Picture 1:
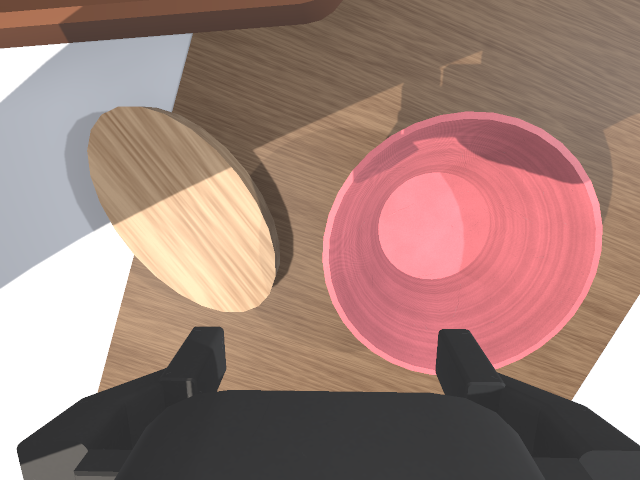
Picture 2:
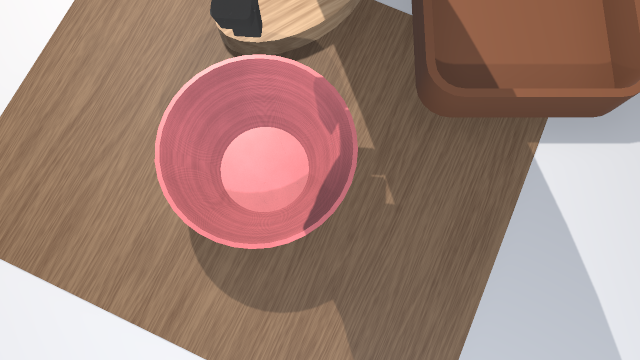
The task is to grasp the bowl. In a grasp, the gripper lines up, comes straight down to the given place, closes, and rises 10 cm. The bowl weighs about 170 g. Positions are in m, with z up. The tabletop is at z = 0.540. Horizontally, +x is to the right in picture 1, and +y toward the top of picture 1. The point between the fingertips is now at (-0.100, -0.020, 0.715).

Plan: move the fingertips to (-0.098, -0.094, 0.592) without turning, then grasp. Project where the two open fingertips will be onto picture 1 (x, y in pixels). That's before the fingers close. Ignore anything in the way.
(283, 352) and (384, 353)

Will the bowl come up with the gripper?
No.

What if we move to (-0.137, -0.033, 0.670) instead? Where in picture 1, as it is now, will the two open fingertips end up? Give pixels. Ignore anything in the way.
(166, 320) and (318, 321)

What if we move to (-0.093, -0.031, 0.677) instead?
(269, 324) and (430, 326)

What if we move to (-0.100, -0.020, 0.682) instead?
(246, 303) and (415, 305)

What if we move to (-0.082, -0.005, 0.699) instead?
(291, 284) and (486, 286)

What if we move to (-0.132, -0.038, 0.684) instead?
(166, 348) and (330, 350)
